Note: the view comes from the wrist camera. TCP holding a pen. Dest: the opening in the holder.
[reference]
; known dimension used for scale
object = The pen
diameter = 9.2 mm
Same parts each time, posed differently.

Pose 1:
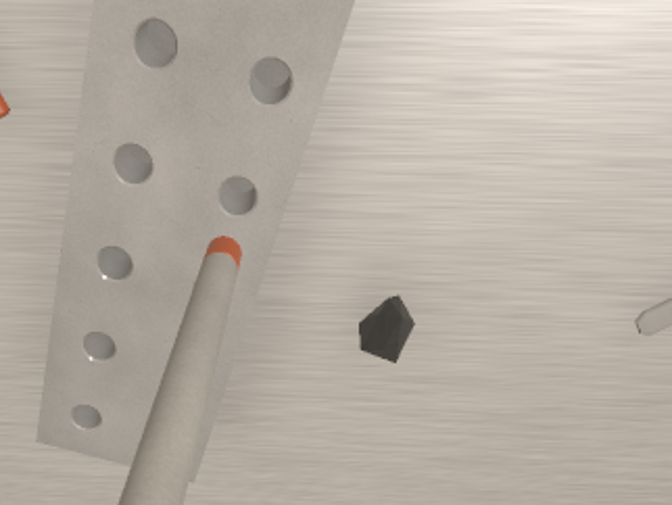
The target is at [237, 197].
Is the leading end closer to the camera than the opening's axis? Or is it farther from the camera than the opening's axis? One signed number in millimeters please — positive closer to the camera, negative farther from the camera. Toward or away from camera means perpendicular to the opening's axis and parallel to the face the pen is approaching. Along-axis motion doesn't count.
4.6
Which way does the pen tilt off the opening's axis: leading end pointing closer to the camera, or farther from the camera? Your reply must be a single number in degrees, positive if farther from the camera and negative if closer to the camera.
2

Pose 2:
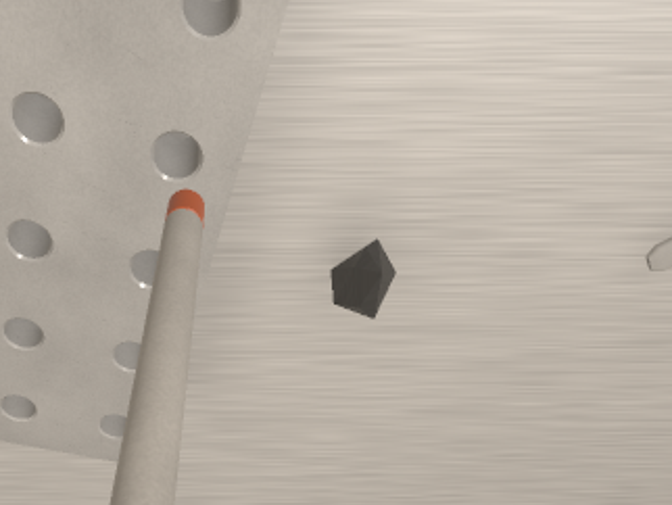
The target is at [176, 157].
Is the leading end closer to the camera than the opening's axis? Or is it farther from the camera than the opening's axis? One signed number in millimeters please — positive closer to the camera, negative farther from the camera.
-6.0
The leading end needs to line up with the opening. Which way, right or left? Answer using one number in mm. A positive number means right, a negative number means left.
-3.9
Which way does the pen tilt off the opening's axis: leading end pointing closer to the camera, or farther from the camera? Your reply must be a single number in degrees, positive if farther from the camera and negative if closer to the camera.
7

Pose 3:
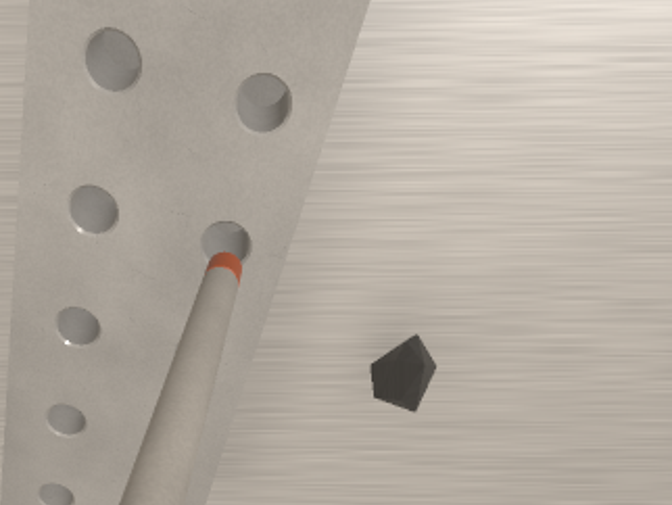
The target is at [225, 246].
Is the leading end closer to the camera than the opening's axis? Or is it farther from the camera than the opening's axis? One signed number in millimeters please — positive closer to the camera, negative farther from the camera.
-5.4
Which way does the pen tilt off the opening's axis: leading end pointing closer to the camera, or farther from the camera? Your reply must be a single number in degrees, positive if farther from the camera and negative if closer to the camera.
5

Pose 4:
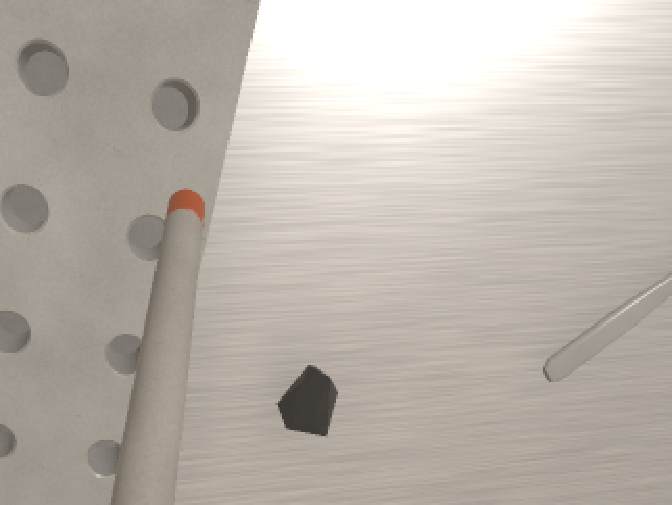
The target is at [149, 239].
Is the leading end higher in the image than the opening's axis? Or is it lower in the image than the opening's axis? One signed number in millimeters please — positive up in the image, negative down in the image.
11.0
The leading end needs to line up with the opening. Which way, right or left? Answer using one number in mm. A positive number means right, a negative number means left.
-8.2
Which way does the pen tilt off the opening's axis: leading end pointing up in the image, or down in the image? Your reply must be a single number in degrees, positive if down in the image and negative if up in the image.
-18

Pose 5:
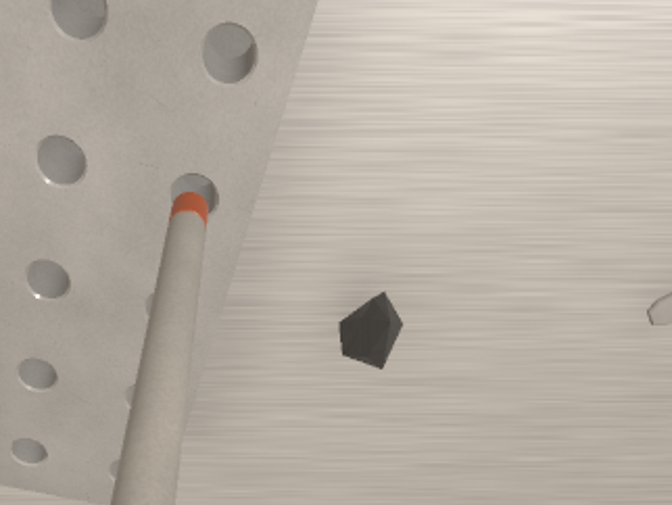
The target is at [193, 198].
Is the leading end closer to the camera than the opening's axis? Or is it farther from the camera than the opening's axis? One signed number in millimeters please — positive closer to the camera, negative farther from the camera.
2.0
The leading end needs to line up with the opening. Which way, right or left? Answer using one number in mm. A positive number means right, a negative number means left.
0.5
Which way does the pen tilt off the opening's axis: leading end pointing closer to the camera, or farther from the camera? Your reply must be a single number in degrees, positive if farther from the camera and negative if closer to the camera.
0

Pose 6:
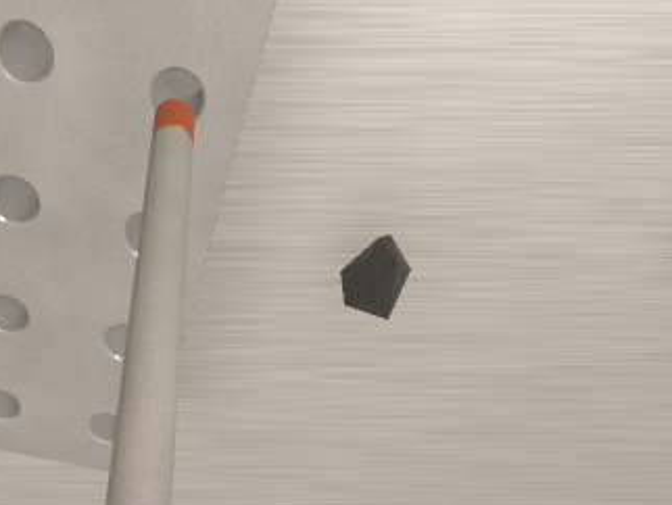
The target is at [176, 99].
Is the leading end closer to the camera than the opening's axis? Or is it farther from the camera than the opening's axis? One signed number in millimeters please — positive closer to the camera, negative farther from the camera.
-1.7
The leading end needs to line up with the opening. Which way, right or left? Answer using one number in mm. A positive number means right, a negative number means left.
-0.5
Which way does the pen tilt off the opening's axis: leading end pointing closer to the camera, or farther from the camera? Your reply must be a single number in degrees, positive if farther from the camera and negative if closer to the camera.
-10

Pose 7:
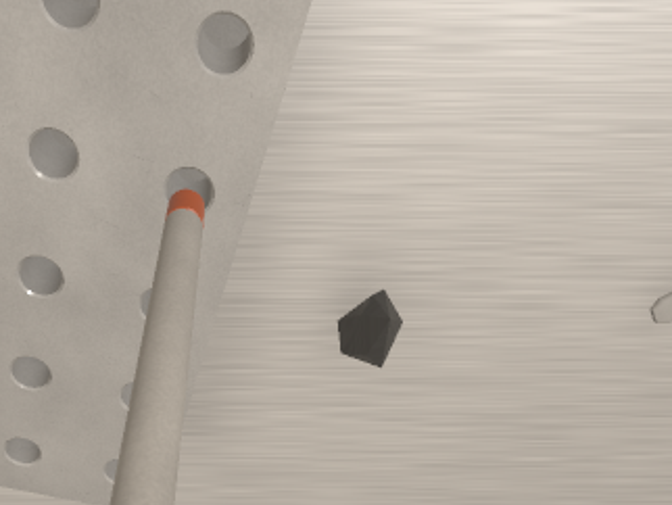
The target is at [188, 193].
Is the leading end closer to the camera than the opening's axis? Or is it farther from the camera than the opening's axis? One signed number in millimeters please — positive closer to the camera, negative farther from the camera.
0.0
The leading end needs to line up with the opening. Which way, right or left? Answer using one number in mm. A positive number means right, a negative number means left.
0.0
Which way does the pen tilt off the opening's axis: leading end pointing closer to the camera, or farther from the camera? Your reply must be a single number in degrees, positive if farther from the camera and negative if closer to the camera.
0

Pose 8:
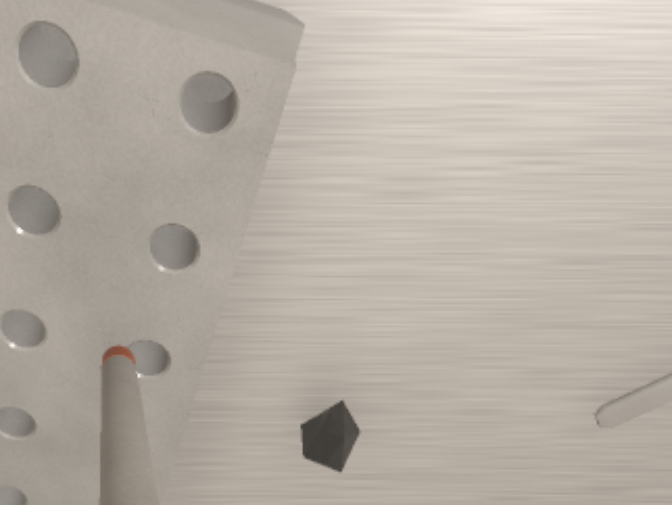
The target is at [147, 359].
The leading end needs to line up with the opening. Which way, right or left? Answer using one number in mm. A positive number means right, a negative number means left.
7.8
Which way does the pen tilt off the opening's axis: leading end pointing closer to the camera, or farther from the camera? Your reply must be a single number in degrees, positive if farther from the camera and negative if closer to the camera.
23
